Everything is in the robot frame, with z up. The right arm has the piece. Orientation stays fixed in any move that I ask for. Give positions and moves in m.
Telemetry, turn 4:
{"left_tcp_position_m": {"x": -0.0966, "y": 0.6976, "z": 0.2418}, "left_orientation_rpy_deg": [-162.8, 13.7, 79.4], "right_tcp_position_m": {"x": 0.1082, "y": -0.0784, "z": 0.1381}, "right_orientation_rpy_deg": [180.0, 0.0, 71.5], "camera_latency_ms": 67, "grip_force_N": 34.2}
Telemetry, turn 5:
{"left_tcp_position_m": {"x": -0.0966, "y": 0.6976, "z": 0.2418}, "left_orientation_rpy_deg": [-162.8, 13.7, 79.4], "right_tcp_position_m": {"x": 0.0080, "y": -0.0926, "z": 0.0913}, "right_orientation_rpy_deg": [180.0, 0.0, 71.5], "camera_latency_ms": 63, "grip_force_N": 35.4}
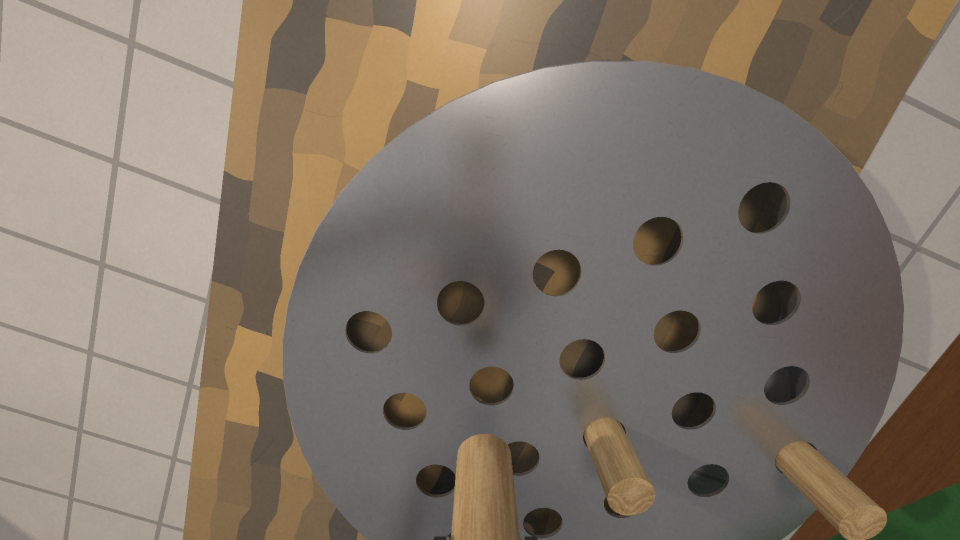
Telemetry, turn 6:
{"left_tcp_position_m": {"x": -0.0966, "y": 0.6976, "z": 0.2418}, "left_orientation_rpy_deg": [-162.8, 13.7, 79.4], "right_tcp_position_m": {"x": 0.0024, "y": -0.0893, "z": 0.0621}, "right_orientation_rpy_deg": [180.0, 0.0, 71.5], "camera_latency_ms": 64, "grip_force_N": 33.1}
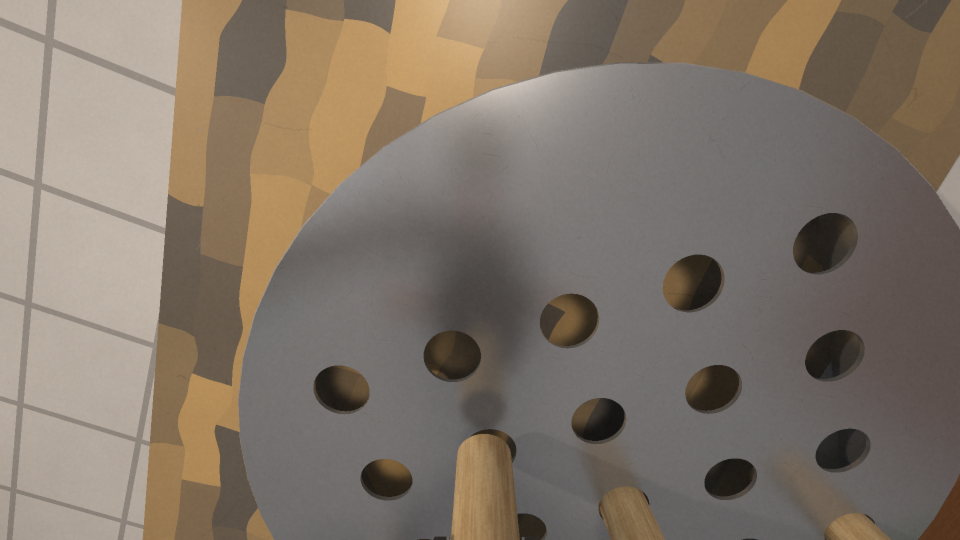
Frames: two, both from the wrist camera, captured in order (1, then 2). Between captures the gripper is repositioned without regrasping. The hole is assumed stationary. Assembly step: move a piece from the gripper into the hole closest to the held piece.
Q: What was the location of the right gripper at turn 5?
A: {"x": 0.0080, "y": -0.0926, "z": 0.0913}
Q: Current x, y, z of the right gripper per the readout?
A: {"x": 0.0024, "y": -0.0893, "z": 0.0621}
